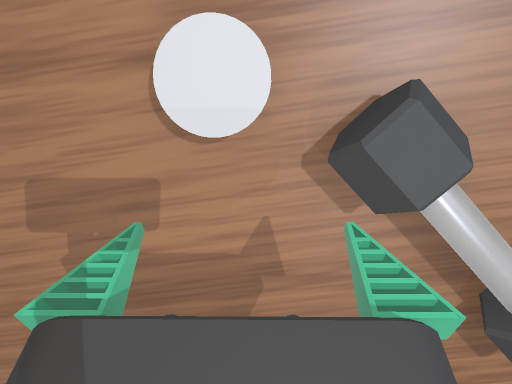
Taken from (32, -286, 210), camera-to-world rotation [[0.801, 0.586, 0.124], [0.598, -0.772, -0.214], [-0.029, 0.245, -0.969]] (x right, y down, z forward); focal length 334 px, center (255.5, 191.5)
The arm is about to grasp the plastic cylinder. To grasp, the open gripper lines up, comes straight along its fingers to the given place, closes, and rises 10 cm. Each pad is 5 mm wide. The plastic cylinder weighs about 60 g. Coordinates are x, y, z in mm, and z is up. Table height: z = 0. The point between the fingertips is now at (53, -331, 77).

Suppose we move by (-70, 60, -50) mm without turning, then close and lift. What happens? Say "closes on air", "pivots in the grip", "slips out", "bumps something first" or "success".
closes on air
